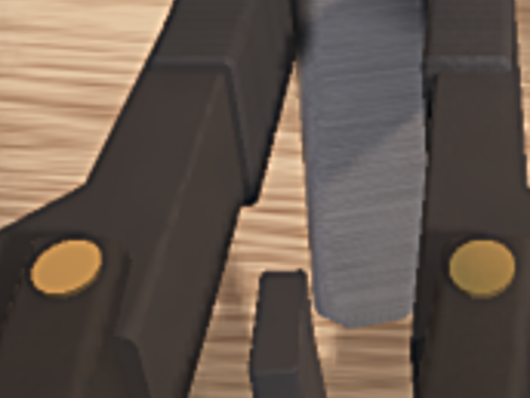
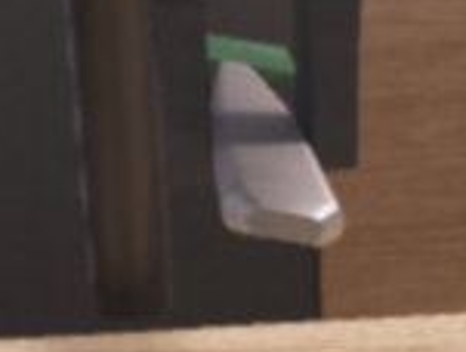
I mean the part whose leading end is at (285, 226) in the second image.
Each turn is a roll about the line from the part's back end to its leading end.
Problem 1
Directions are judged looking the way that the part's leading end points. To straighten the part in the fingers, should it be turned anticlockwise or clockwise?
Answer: Clockwise
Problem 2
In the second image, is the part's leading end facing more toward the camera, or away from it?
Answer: Toward
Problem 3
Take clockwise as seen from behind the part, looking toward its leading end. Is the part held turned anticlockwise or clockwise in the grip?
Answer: Anticlockwise
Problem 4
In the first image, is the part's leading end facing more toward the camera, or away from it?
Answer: Away
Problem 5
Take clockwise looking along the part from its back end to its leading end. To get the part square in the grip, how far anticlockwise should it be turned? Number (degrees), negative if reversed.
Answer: -14
